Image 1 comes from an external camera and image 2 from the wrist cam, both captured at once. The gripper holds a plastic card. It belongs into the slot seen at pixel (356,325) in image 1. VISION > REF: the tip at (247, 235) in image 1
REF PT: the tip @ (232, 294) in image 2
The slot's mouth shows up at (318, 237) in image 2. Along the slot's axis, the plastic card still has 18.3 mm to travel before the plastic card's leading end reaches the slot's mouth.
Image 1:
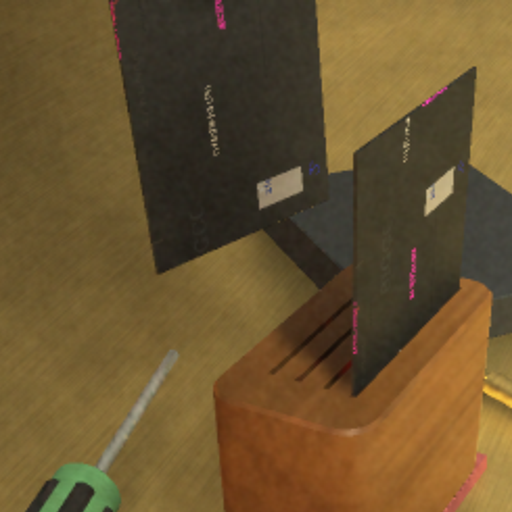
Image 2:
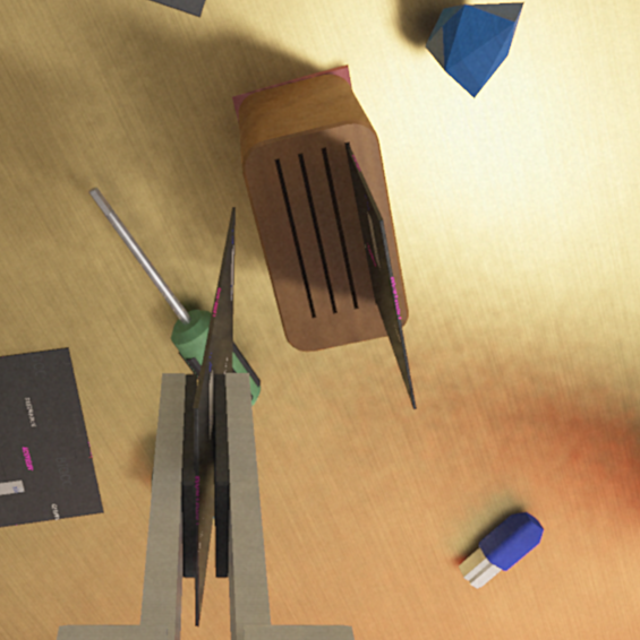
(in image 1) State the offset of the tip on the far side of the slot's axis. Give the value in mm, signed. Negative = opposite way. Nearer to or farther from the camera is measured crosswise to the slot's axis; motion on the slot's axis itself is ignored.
+11.8
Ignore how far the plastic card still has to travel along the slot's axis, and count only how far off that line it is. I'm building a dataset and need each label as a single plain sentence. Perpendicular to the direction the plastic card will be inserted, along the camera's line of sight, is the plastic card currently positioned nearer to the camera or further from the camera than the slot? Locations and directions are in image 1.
It is positioned further from the camera.
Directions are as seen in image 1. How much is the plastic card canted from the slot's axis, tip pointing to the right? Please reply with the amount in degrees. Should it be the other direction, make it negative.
+3
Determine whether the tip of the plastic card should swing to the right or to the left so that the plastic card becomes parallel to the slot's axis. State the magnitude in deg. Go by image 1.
Left, 3°
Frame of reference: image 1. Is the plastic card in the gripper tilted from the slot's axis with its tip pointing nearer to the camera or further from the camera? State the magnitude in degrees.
Nearer, 4°
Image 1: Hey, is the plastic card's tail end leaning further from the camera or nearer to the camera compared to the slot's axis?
Further
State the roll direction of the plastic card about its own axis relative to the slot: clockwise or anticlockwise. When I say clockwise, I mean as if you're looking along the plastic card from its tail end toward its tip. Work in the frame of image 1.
Clockwise
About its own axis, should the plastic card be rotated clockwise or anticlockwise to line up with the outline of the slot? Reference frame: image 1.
Anticlockwise
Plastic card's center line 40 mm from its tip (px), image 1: (226, 51)
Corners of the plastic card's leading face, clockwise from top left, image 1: (161, 272), (323, 200), (325, 201), (163, 273)
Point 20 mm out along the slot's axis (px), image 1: (357, 244)
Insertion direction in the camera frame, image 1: [0.07, 0.78, 0.62]
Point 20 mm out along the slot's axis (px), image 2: (326, 269)
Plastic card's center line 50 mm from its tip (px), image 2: (215, 404)
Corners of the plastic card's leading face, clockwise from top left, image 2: (232, 211), (235, 211), (232, 369), (229, 369)
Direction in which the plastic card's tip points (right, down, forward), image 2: [0.11, -0.44, 0.89]
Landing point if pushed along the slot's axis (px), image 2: (231, 264)
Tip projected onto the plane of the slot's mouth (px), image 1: (252, 305)
